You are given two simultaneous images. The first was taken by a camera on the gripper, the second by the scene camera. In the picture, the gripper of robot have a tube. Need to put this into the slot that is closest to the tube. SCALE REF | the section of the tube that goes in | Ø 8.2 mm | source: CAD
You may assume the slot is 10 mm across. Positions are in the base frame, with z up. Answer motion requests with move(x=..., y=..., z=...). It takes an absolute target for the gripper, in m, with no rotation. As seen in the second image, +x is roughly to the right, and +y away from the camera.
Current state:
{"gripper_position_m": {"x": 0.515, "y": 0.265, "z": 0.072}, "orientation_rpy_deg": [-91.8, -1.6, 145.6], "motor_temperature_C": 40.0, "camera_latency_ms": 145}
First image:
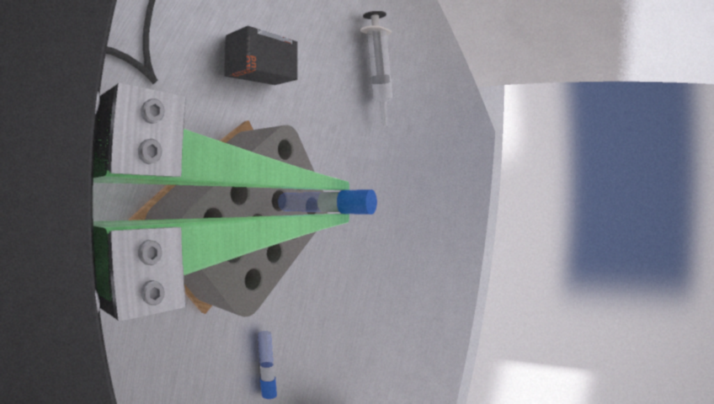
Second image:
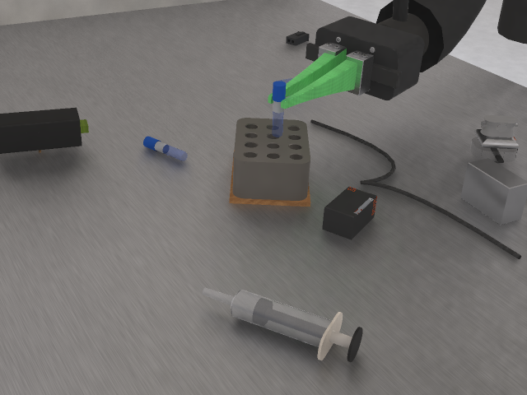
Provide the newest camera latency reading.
145 ms
